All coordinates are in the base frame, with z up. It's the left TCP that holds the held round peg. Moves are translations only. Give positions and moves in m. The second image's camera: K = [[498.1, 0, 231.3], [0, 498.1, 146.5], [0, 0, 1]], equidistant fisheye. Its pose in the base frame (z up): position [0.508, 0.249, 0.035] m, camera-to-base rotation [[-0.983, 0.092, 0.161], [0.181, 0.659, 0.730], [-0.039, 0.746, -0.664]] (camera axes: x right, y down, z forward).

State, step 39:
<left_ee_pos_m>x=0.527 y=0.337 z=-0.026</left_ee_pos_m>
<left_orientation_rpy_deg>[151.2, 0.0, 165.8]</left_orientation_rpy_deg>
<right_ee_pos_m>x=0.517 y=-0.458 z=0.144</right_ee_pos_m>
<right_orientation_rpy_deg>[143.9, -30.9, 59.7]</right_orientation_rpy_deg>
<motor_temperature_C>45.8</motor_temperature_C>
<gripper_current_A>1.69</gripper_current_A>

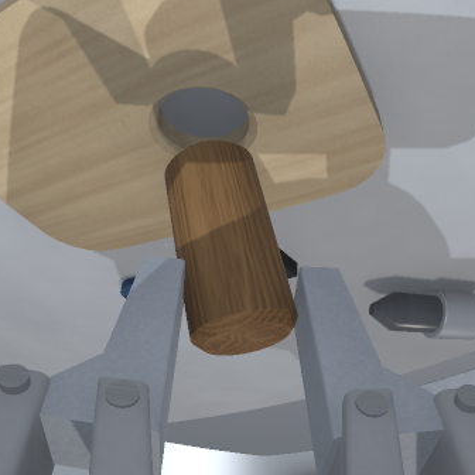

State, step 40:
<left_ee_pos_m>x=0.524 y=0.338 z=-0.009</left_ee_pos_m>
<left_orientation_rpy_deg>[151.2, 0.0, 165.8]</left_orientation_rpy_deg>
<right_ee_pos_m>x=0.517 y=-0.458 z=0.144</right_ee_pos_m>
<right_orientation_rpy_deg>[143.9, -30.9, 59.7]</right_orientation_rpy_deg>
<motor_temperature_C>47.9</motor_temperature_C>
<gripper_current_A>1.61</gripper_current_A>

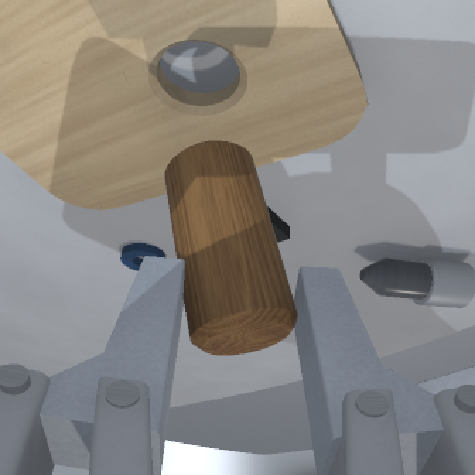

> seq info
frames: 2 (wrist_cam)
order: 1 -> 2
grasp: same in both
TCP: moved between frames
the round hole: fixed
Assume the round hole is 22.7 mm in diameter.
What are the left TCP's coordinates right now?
x=0.524 y=0.338 z=-0.009
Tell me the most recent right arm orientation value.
[143.9, -30.9, 59.7]
